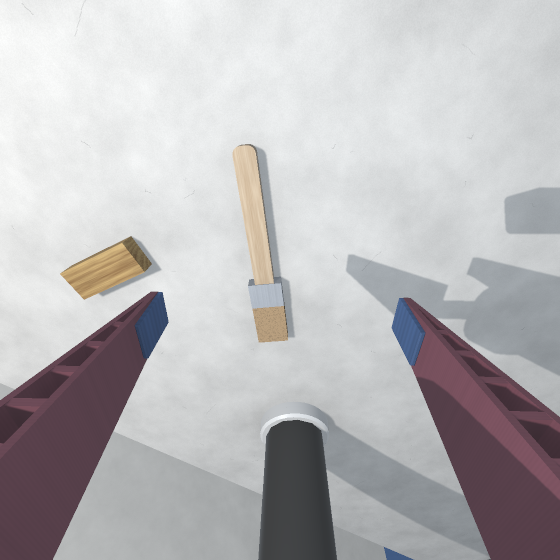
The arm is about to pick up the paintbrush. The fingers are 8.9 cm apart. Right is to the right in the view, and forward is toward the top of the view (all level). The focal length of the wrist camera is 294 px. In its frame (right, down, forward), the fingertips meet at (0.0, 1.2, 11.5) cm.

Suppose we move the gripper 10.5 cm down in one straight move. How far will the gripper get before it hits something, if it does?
All the way

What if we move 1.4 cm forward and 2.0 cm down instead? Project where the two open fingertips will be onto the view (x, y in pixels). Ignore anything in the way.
(176, 252) and (385, 258)

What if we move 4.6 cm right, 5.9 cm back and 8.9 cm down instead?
(284, 304) and (403, 307)

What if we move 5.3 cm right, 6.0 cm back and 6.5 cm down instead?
(293, 327) and (425, 330)

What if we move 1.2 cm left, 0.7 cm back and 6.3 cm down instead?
(185, 255) and (336, 259)

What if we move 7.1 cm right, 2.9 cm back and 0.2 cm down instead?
(340, 360) and (542, 366)

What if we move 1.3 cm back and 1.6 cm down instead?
(183, 310) and (378, 315)

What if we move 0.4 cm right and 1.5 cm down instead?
(188, 287) and (393, 292)

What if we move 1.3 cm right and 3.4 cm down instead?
(216, 267) and (398, 272)
